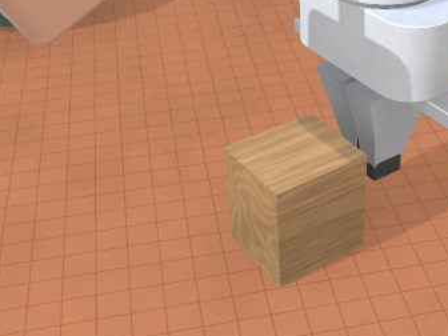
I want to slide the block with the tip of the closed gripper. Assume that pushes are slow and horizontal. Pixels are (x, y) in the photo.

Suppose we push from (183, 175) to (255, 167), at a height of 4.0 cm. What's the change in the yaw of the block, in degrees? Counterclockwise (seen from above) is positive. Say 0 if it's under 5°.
0
